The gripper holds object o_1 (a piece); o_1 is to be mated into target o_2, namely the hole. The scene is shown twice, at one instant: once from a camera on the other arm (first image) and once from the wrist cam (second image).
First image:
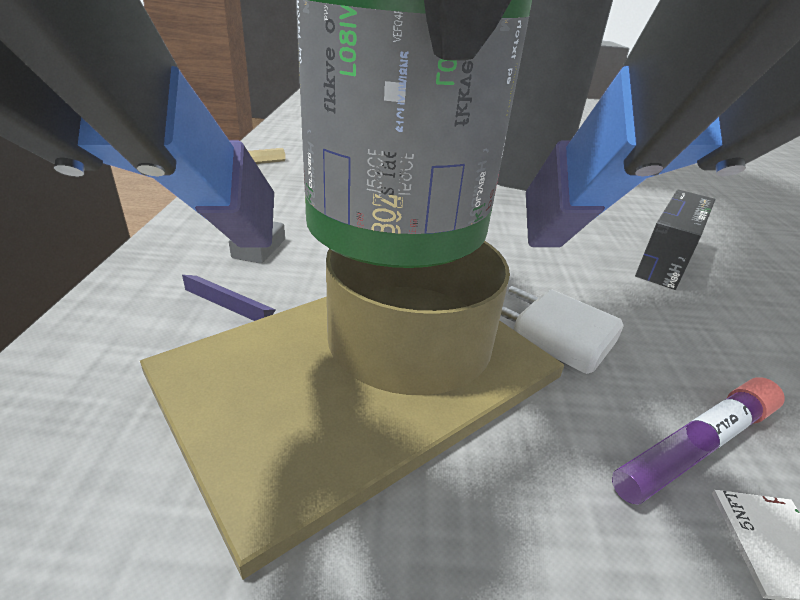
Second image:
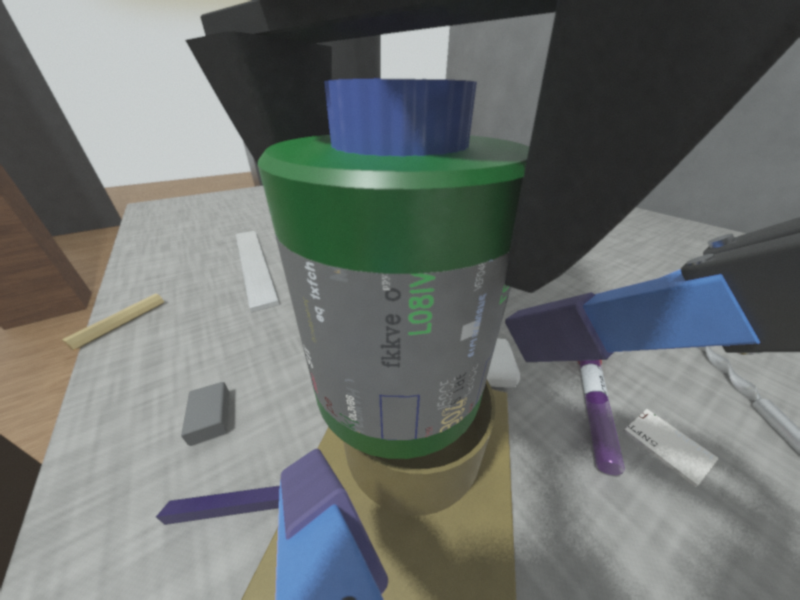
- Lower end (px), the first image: (397, 225)
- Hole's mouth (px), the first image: (418, 259)
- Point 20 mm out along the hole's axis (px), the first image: (423, 209)
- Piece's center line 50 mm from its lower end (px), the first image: (408, 72)
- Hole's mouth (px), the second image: (415, 390)
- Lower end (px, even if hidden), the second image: (398, 379)
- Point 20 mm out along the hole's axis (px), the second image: (417, 358)
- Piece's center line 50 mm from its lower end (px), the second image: (399, 270)
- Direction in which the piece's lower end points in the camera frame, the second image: [0.00, 0.83, 0.56]
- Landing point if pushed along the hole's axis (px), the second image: (397, 399)
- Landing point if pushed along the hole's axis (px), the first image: (394, 257)

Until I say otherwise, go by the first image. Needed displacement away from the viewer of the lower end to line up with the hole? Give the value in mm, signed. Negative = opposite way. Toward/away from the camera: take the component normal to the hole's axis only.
-0.4

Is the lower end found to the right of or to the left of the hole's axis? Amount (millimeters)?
Left, 8.8 mm

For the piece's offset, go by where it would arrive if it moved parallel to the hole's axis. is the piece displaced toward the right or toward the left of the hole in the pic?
toward the left

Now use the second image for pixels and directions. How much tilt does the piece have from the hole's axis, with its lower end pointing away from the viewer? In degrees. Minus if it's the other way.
0

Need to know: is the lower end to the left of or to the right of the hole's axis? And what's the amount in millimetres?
Left, 7.3 mm
